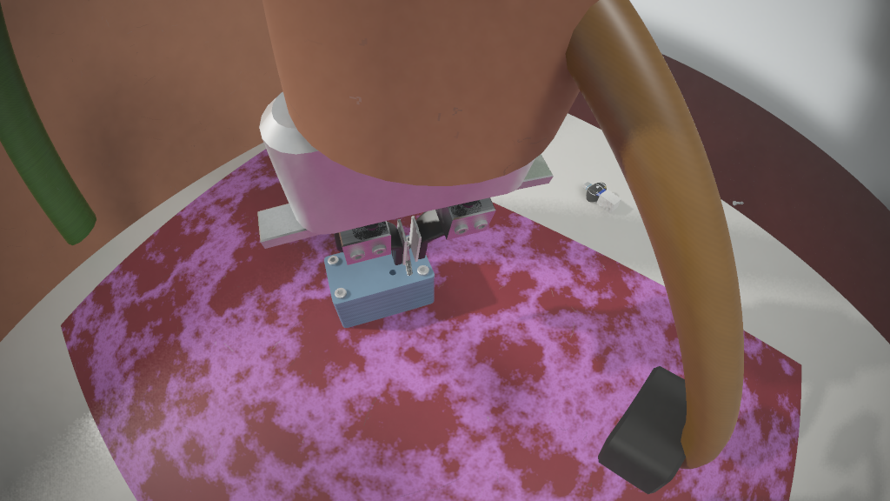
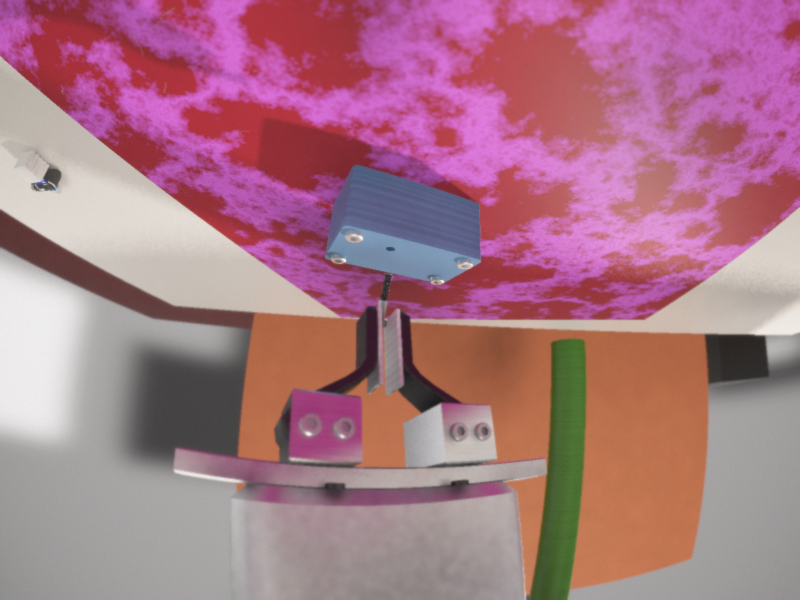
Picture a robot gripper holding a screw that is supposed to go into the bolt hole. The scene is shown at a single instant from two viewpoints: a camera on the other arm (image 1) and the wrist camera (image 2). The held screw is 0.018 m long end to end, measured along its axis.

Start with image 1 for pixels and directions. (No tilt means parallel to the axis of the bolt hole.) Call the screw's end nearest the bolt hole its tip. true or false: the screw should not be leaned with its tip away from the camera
false
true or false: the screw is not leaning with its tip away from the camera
true
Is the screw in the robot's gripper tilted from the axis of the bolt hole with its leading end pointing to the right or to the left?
right
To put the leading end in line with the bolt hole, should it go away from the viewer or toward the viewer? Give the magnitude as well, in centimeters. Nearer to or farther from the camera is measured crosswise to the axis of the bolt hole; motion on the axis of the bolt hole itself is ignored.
away, 1.51 cm
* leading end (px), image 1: [409, 273]
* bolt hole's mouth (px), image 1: [392, 272]
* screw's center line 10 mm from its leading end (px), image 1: [407, 257]
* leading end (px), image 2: [388, 273]
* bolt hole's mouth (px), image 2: [390, 249]
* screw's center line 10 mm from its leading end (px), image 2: [382, 303]
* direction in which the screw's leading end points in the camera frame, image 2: [0.19, -0.98, -0.01]
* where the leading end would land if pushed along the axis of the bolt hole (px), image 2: [392, 228]
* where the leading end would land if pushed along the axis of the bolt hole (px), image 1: [411, 292]
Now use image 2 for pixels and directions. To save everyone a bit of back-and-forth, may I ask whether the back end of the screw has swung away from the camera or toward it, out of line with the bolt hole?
Away
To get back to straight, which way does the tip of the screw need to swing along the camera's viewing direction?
Away from the camera
